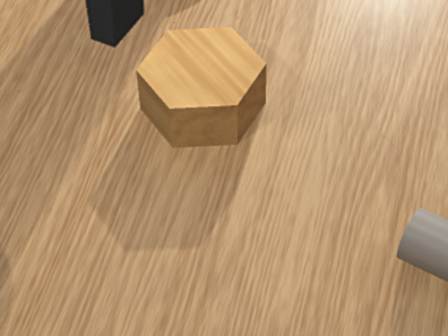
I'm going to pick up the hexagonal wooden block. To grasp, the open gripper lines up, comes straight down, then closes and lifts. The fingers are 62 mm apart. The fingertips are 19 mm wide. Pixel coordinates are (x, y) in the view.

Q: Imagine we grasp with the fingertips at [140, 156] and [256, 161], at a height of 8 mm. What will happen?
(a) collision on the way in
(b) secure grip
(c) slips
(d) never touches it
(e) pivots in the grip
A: d
